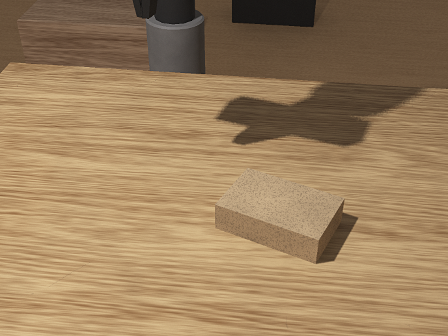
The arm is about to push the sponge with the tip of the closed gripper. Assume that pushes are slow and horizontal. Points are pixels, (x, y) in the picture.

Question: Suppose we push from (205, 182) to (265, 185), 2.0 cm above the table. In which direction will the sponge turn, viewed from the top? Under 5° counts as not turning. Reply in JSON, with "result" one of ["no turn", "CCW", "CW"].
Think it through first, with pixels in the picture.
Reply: In the picture, it goes mostly right.
The center of mass is at (279, 213). Projected to the push's height, it's at (280, 208).
The push's line passes above the center of mass.
Pushing right, above the center of mass, turns it clockwise.
Answer: {"result": "CW"}
